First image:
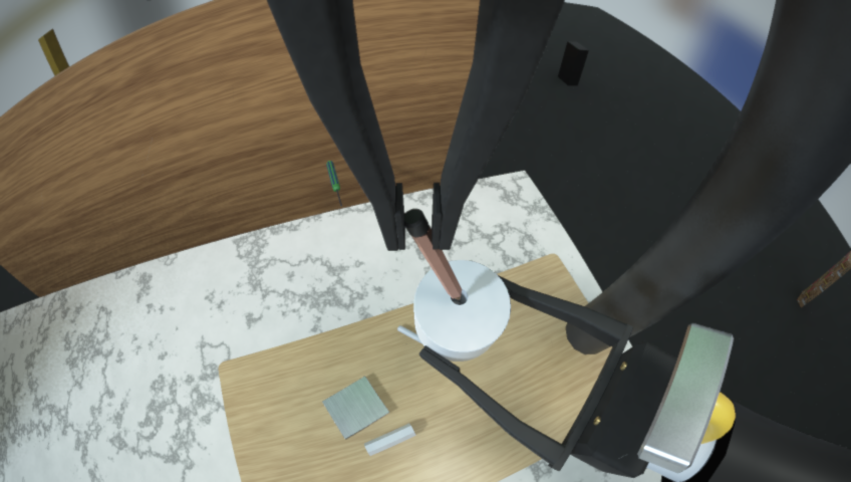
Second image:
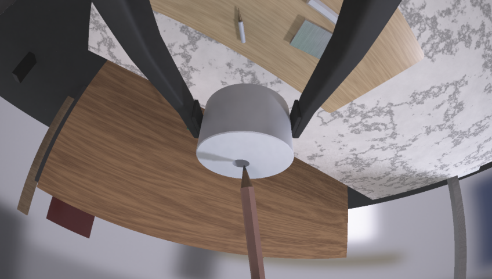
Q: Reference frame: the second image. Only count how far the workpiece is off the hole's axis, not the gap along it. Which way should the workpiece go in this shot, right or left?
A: It should go left.

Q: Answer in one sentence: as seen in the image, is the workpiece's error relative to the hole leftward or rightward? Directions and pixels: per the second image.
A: Its error is rightward.

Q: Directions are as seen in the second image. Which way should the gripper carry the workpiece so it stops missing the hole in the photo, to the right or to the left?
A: It should carry it to the left.

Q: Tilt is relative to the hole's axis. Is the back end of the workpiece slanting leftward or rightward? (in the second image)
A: It slants rightward.

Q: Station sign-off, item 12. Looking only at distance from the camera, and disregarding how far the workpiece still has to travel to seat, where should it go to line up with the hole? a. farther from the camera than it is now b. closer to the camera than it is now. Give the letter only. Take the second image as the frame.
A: a

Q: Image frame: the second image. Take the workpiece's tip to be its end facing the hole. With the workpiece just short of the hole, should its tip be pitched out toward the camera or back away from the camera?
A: Back away from the camera
